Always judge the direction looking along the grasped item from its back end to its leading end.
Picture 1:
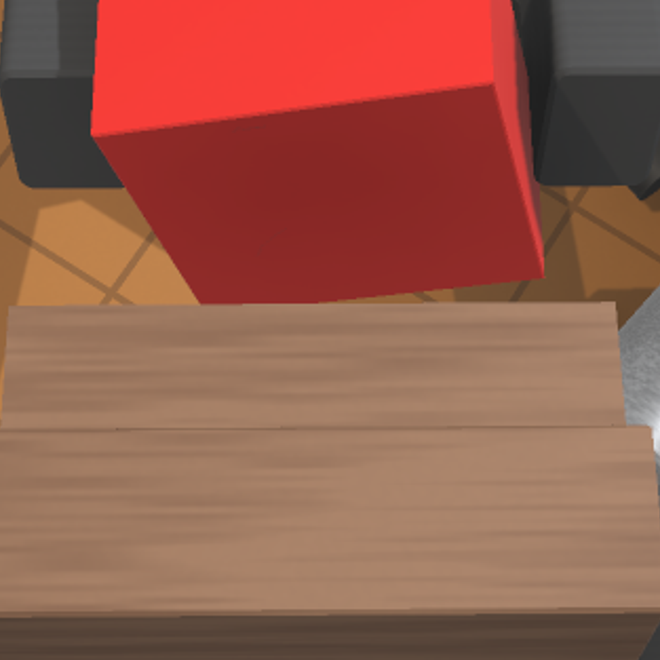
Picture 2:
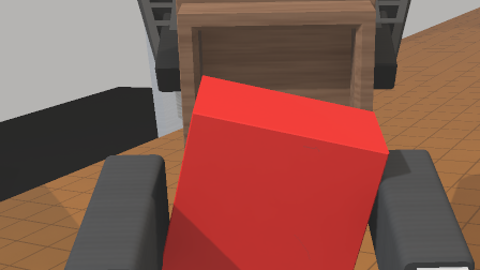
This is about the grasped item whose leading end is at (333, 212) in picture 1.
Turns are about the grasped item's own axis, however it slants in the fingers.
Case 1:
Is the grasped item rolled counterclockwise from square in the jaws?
No
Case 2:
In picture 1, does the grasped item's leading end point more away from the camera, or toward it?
Toward
